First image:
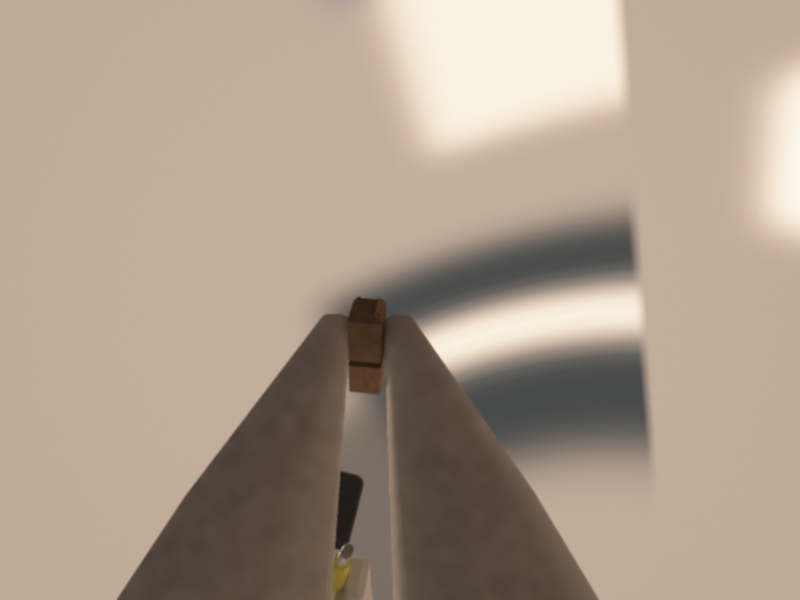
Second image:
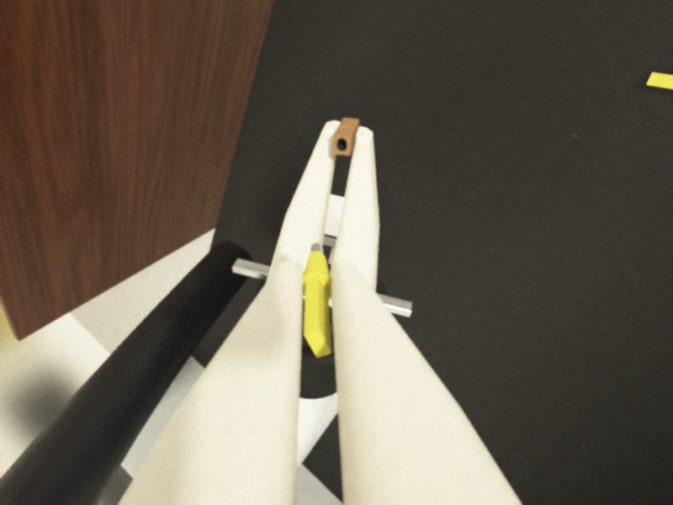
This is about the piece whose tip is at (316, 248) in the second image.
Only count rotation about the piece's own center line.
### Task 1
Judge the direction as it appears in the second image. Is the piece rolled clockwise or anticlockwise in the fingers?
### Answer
anticlockwise
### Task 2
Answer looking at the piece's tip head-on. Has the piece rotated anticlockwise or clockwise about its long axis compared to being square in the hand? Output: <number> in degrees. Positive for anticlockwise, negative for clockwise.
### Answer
-22
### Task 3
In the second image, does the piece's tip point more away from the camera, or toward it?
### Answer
away
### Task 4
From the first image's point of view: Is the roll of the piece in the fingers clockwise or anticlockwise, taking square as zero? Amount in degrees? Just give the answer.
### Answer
22° clockwise
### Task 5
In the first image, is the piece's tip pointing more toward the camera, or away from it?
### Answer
toward
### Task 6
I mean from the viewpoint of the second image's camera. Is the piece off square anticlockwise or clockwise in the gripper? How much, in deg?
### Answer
22° anticlockwise
